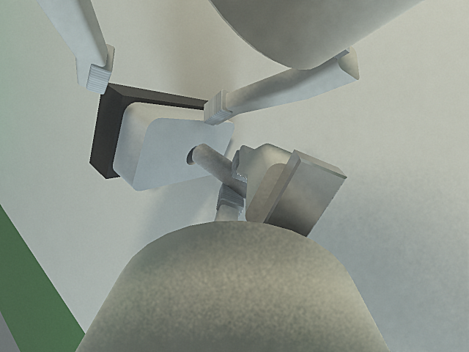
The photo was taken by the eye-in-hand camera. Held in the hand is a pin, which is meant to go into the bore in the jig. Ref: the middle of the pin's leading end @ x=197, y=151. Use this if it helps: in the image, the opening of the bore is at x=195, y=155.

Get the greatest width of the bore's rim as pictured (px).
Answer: 23
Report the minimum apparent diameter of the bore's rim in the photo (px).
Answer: 13
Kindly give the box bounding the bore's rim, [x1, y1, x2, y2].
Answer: [186, 145, 203, 165]
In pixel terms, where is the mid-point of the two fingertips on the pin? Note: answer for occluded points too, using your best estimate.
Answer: x=238, y=175
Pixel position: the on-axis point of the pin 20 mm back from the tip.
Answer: x=220, y=167
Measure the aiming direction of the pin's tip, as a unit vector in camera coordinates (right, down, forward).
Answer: [-0.75, -0.52, 0.40]
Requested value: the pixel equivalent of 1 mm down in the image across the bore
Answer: 1.3
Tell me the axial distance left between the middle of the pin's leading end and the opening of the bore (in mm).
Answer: 14
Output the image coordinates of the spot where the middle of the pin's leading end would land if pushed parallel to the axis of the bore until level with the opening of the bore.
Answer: x=183, y=141
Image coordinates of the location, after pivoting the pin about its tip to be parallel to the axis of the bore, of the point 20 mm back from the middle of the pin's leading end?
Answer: x=220, y=167
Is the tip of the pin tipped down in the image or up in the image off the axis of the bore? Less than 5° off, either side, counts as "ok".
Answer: ok
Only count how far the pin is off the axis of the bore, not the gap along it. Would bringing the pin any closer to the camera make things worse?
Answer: Yes
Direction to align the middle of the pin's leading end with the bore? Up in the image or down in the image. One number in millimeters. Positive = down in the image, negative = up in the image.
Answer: 3
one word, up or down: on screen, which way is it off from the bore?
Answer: up
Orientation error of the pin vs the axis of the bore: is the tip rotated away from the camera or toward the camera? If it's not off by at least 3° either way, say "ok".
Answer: ok
